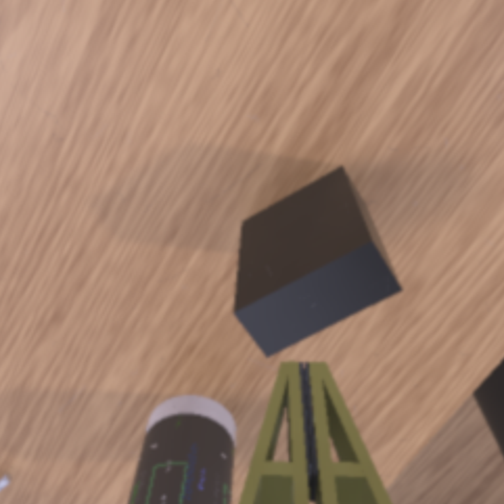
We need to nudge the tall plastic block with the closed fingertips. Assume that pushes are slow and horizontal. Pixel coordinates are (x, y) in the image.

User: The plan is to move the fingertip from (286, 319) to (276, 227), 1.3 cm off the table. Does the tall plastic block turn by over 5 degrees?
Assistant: Yes.
